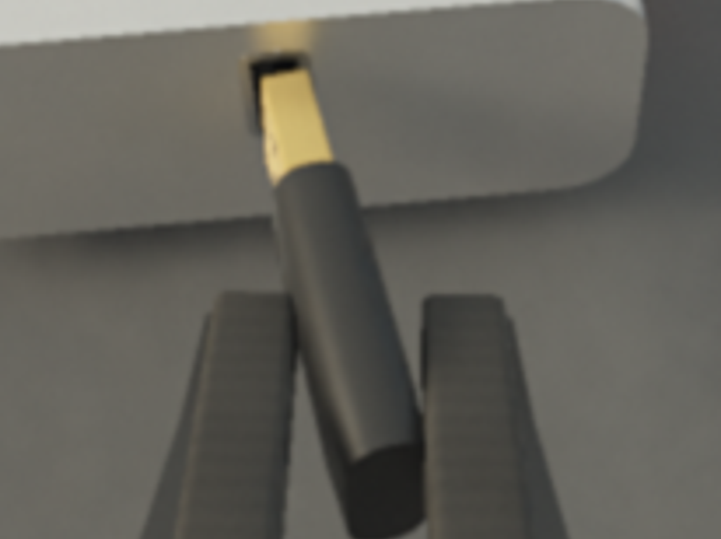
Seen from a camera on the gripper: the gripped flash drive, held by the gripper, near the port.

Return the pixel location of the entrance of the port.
[278, 95]
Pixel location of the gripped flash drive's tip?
[286, 115]
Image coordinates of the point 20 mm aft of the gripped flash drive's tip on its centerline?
[332, 285]
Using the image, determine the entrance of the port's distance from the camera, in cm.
16.4 cm
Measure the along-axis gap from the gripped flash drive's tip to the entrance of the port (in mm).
2.4
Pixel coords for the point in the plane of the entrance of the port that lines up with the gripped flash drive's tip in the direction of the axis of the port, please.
[285, 94]
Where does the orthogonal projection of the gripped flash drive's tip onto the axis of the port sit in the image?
[279, 116]
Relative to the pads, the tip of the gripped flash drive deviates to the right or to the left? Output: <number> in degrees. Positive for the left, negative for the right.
14
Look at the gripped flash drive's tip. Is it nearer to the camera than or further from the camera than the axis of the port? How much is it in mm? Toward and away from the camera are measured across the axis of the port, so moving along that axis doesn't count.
0.1 mm nearer
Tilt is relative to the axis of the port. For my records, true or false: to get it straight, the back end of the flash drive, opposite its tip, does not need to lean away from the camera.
False
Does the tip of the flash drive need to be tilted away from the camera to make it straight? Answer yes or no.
no
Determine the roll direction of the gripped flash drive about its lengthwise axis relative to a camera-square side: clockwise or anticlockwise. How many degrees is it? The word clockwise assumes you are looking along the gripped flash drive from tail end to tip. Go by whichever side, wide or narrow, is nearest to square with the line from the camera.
8° clockwise
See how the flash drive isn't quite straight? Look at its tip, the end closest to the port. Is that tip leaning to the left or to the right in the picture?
Left
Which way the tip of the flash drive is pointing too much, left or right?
It points too much to the left.
